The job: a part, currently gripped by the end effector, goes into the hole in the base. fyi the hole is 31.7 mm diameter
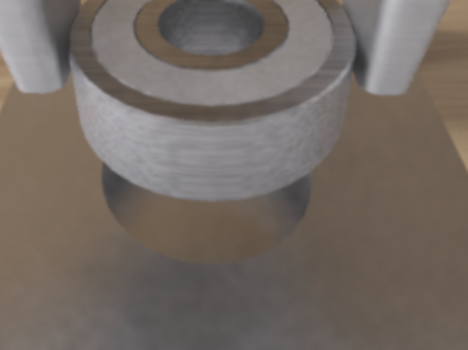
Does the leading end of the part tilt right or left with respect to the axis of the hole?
right
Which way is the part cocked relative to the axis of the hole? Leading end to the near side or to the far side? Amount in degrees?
0 degrees
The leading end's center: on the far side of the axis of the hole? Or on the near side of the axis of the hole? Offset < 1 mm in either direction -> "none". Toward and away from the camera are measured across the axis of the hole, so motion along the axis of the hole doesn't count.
near side
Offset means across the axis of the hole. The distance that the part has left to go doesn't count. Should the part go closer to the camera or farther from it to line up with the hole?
Farther
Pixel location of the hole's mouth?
(206, 166)
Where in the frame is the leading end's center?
(211, 91)
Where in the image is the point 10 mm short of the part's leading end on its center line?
(211, 23)
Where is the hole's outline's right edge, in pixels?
(311, 173)
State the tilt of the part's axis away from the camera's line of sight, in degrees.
48 degrees
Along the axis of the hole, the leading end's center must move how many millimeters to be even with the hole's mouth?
21.3 mm
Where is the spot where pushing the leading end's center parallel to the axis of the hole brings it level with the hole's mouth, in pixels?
(204, 206)
